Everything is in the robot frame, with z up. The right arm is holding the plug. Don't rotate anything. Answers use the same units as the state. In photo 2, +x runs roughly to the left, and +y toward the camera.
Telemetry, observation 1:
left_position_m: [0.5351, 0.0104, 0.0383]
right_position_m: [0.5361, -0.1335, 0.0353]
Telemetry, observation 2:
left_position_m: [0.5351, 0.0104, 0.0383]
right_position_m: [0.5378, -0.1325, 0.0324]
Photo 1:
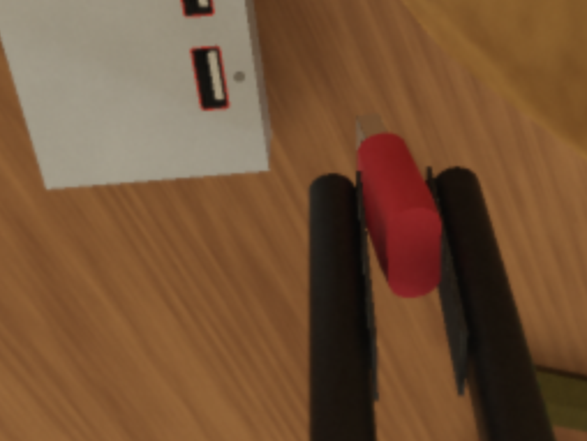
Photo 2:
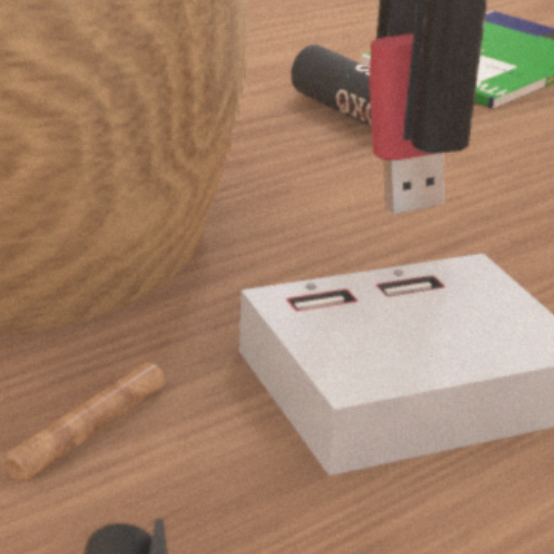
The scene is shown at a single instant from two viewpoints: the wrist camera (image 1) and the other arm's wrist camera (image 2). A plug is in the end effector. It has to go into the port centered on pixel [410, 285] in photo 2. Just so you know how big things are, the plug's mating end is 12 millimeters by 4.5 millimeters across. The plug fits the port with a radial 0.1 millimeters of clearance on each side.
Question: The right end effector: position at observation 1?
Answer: [0.5361, -0.1335, 0.0353]
